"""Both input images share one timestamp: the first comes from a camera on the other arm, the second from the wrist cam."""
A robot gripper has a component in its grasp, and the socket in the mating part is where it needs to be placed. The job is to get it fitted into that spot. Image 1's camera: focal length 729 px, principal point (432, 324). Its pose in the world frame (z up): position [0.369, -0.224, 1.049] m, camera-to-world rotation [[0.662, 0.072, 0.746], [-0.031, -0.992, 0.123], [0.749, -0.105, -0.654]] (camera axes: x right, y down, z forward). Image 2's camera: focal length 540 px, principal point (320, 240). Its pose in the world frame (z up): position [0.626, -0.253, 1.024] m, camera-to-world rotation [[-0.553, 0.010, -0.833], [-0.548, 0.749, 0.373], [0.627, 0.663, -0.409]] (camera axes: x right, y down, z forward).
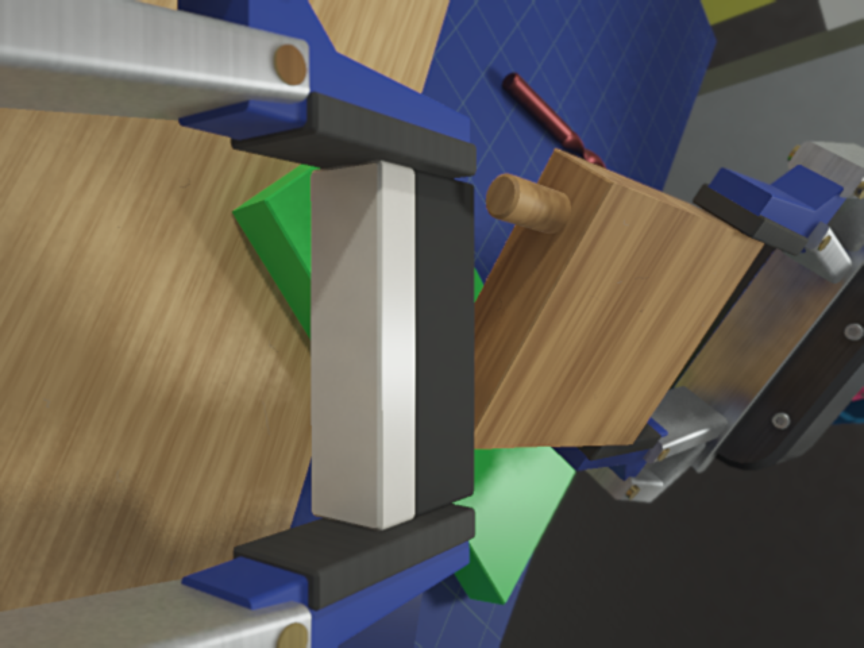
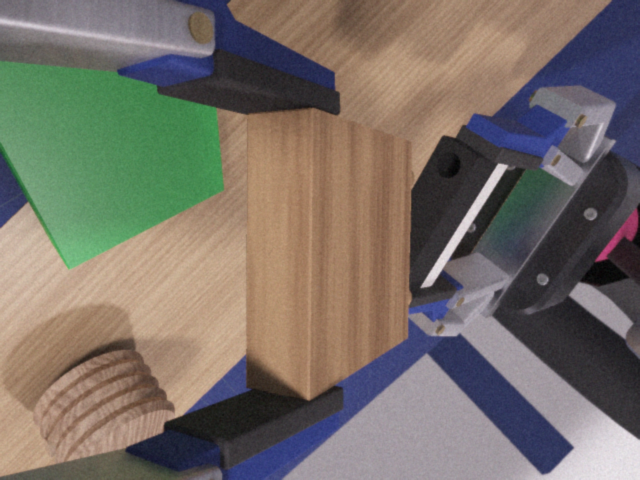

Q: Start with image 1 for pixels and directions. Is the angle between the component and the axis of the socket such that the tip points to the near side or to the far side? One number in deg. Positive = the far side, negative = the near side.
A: 11
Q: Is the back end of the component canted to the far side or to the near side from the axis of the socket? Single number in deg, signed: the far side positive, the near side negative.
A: -11
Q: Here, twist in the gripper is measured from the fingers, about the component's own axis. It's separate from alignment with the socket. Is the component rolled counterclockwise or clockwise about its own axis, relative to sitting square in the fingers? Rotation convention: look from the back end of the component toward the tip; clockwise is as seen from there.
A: clockwise
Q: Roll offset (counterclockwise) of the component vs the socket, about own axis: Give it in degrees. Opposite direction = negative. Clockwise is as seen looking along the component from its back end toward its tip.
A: 32
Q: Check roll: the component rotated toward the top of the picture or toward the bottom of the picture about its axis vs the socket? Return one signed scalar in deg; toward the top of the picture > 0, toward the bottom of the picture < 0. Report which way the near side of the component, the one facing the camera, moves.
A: -32
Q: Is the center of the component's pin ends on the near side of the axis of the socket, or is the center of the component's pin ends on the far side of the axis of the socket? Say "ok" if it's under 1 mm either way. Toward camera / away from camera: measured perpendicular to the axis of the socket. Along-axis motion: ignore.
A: ok
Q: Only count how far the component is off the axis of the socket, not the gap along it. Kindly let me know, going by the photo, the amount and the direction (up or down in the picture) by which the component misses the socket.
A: Up, 8 mm
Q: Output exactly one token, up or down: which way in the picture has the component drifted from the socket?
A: up
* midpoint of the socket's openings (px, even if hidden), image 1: (439, 339)
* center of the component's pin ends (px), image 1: (450, 294)
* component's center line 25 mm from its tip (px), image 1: (541, 309)
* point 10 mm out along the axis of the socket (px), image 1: (471, 337)
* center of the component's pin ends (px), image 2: (402, 237)
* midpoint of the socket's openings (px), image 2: (418, 216)
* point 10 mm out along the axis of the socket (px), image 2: (401, 216)
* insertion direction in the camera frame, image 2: [0.65, -0.03, 0.76]
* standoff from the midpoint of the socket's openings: 3 mm
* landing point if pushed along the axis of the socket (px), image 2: (406, 237)
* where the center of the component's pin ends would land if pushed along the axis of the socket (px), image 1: (440, 293)
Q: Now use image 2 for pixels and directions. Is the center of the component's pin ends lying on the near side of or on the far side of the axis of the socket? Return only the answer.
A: far side
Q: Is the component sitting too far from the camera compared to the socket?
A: Yes
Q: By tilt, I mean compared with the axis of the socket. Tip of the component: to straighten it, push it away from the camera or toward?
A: Toward
